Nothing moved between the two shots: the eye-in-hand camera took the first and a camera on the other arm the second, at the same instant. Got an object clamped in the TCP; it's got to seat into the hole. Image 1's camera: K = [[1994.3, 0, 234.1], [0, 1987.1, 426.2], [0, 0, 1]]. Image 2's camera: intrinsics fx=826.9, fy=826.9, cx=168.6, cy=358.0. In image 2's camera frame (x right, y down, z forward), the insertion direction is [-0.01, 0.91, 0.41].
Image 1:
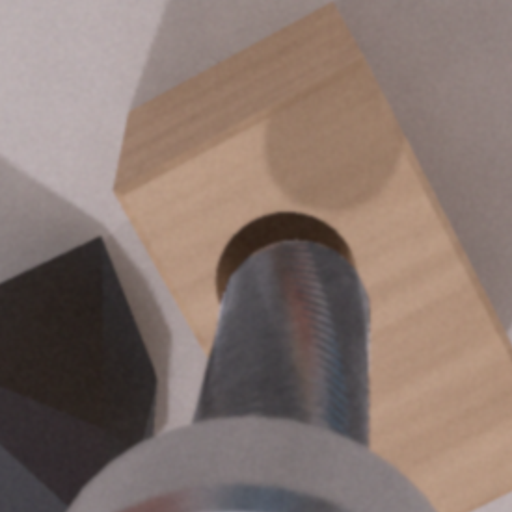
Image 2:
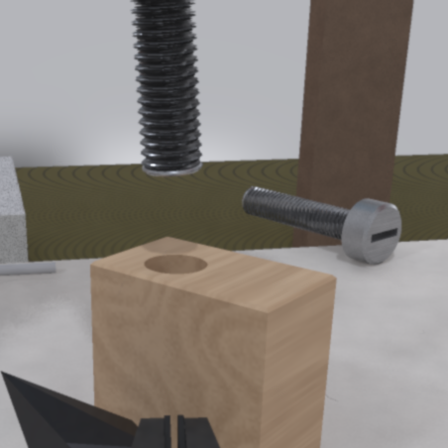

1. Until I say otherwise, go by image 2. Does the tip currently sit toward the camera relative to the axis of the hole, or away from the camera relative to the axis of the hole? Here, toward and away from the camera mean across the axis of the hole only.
away
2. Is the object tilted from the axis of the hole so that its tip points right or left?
right
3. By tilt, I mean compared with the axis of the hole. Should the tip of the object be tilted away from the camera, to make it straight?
No
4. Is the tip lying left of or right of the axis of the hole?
left
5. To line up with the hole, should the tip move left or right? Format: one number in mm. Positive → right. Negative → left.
2
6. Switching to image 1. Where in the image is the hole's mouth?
(286, 281)
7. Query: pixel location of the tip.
(296, 309)
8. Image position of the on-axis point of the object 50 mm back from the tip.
(278, 439)
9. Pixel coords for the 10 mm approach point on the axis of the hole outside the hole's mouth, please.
(289, 298)
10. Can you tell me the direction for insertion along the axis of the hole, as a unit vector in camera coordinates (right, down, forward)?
[-0.02, -0.32, 0.95]
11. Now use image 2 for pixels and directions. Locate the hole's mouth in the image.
(175, 264)
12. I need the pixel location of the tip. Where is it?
(172, 169)
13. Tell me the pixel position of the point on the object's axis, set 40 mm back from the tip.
(164, 36)
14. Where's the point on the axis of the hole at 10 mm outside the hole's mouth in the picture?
(176, 234)
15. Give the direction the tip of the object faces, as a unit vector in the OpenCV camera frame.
[0.06, 0.89, 0.46]
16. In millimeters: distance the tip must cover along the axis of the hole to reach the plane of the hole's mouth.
31 mm
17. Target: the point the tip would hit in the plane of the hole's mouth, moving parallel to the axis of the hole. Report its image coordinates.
(171, 260)
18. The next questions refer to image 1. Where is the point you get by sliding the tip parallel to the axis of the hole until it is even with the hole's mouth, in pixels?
(287, 255)
